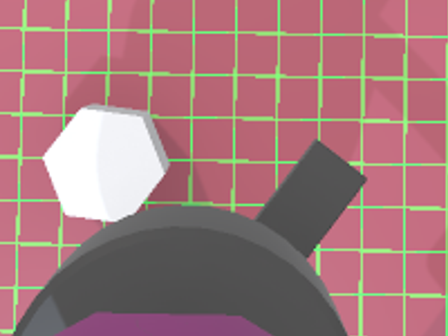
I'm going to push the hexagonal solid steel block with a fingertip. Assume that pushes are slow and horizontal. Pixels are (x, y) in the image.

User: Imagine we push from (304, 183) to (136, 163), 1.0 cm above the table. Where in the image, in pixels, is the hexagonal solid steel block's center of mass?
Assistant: (108, 160)

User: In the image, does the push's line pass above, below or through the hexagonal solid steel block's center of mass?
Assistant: Through it

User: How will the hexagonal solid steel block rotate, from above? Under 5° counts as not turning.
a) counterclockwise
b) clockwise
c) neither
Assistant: c
